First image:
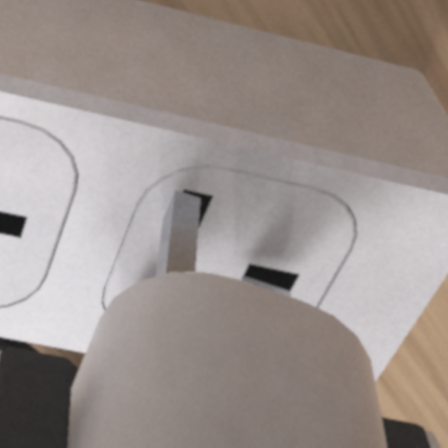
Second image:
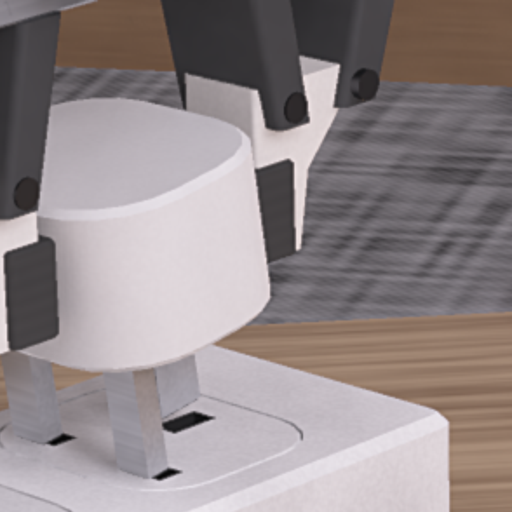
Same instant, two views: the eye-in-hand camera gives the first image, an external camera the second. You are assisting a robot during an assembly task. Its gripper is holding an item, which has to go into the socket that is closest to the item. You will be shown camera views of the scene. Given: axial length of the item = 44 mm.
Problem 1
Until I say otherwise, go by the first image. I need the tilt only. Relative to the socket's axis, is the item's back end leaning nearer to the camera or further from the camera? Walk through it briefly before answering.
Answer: If it were straight, the item would be seen about 51° from end-on
It's seen about 48° from end-on
Its back end leans 51 - 48 = 3° nearer to the camera, so its tip points further from the camera
So: Nearer

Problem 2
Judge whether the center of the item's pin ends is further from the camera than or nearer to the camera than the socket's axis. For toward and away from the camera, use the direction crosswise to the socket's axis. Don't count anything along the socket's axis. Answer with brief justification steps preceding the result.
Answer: The first image: tip at (217, 274), socket at (226, 269)
The second image: tip at (136, 427), socket at (148, 435)
Let g be the gap along the axis, d the offset away from the first image's camera, and s the offset to the right in the first image
s ≈ -1.5 mm
In the first image it looks 0.6 mm out along the axis: 0.77 g + 0.64 d = 0.6
In the second image it looks -1.6 mm across the axis (right is positive): 0.93 d + 0.37 s = -1.6
Solving: g = 1.7 mm, d = -1.1 mm
So: Nearer

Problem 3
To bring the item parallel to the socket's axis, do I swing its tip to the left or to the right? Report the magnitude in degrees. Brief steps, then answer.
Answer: Tip at (217, 274)
20 mm back along its center line: (213, 397)
If it were straight, that would be at (233, 402)
The difference has a component of 19.1 px to the left
At about 7.47 px/mm, that's 19.1 / 7.47 = 2.6 mm
Its back end leans asin(2.6 / 20) = 7° that way, so its tip points to the right
So: 7° left

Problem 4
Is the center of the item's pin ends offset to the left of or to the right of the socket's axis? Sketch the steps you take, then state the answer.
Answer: Tip at (217, 274), socket at (226, 269)
Gap along the axis ≈ 1.7 mm
Pushed straight in, it lands at (215, 265)
Its miss has a component of 9.5 px to the left
Scale that way ≈ 6.2 px/mm
Offset = 9.5 / 6.2 = 1.5 mm
So: Left
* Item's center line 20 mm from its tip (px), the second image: (117, 303)
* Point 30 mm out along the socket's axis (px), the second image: (140, 239)
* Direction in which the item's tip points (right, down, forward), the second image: [0.16, 0.86, 0.48]
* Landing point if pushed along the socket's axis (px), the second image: (137, 438)
